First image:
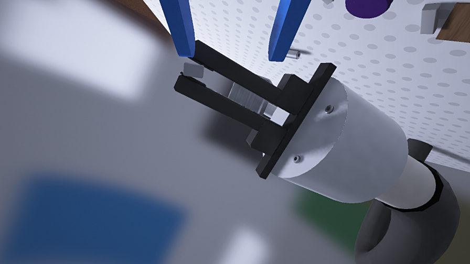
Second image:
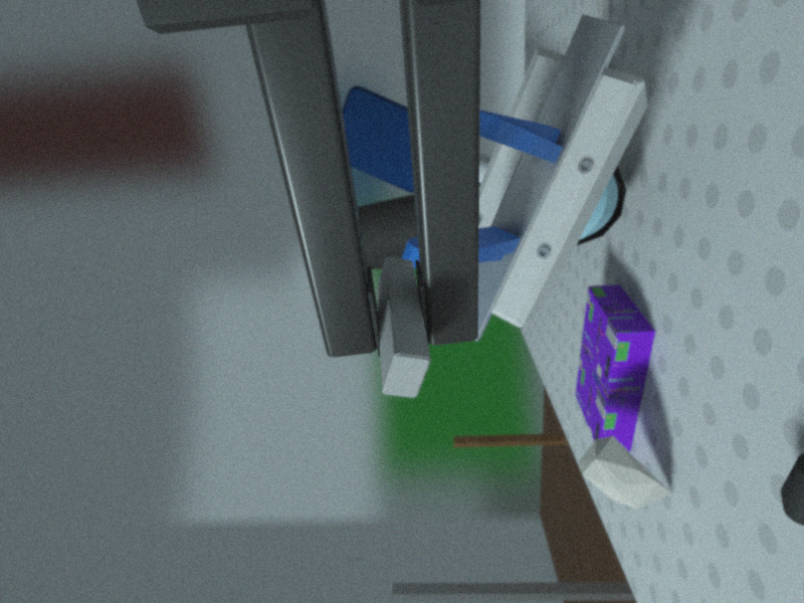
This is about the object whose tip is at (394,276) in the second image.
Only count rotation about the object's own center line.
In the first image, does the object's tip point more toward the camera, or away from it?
toward
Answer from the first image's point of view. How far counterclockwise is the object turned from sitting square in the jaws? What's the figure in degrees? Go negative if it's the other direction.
19
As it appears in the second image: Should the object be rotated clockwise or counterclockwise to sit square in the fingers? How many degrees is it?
19° counterclockwise
